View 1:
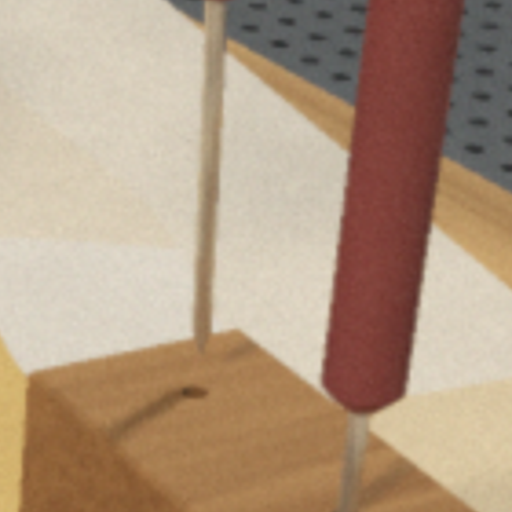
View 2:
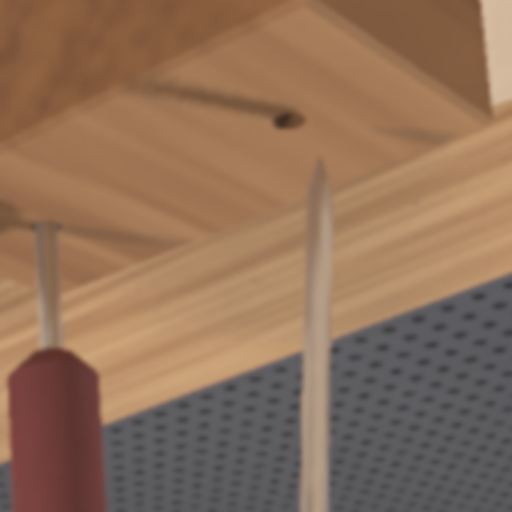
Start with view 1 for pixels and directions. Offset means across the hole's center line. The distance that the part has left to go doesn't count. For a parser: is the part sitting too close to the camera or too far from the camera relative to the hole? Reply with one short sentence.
It is too far from the camera.
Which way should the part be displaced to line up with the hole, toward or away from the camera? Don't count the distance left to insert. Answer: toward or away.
toward
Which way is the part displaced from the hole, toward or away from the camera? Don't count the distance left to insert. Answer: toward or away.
away
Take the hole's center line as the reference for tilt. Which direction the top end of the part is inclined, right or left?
It is inclined to the left.
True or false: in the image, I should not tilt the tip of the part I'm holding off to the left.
False
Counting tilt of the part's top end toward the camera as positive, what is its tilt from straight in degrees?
5°
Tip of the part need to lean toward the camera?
Yes
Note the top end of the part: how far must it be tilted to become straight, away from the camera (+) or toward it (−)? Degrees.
5°
